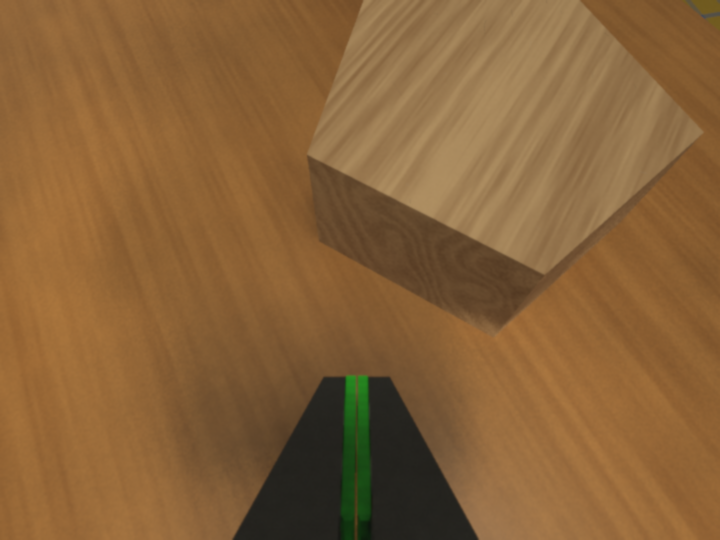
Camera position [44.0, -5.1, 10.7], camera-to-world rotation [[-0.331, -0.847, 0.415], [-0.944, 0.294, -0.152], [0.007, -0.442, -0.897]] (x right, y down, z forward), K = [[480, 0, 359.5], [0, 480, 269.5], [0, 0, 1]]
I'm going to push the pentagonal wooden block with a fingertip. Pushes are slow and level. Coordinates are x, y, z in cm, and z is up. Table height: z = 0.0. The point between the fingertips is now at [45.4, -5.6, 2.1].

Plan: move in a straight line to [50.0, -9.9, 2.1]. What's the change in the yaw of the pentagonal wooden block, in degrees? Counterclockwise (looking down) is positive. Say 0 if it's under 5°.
0
